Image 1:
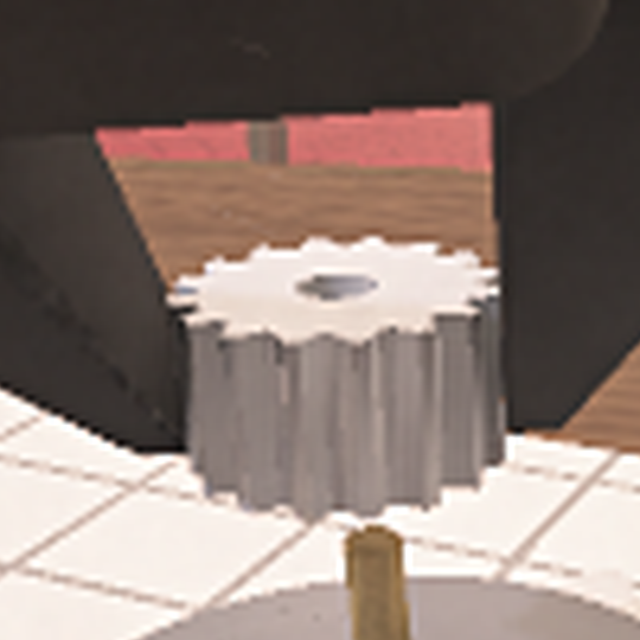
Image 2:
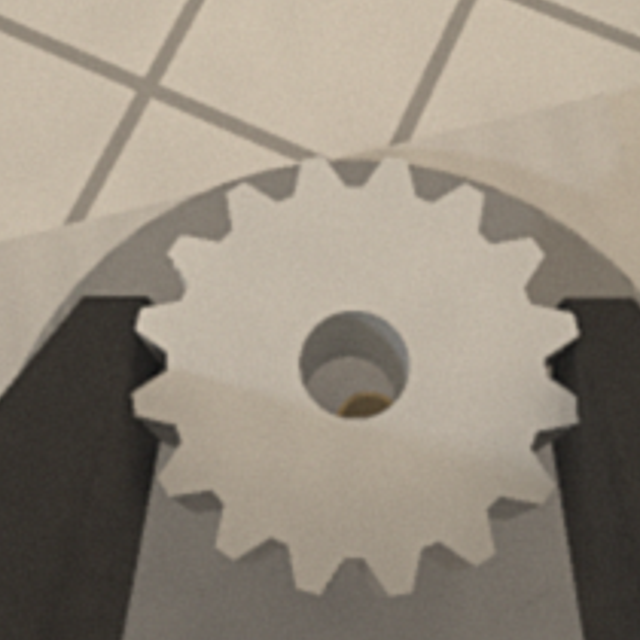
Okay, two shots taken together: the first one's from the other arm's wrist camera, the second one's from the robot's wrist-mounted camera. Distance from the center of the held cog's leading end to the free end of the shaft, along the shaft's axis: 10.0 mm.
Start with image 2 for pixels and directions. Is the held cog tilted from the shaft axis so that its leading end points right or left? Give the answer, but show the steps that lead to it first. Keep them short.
Leading end at (349, 402)
10 mm back along its center line: (351, 384)
If it were straight, that would be at (347, 384)
The difference has a component of 4.4 px right
At about 11.55 px/mm, that's 4.4 / 11.55 = 0.4 mm
Its back end leans asin(0.4 / 10) = 2° that way, so its leading end points left
So: left
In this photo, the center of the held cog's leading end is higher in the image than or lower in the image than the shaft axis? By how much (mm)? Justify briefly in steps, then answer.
Leading end at (349, 402), shaft at (368, 423)
Gap along the axis ≈ 10.0 mm
Pushed straight on, it lands at (351, 418)
Its miss has a component of 5.6 px up in the image
Scale that way ≈ 9.76 px/mm
Offset = 5.6 / 9.76 = 0.6 mm
So: 0.6 mm higher
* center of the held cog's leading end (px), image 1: (347, 455)
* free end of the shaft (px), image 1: (371, 536)
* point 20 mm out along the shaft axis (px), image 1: (354, 371)
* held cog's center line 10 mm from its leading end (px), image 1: (342, 370)
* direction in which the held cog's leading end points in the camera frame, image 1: [0.03, 0.85, 0.52]
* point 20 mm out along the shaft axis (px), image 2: (368, 390)
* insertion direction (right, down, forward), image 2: [0.10, 0.28, 0.95]
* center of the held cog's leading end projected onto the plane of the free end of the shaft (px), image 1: (356, 535)
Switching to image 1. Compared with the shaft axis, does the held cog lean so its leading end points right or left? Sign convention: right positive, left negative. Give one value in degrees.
-2
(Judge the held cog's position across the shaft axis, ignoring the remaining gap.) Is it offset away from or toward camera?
Away
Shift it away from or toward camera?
Toward
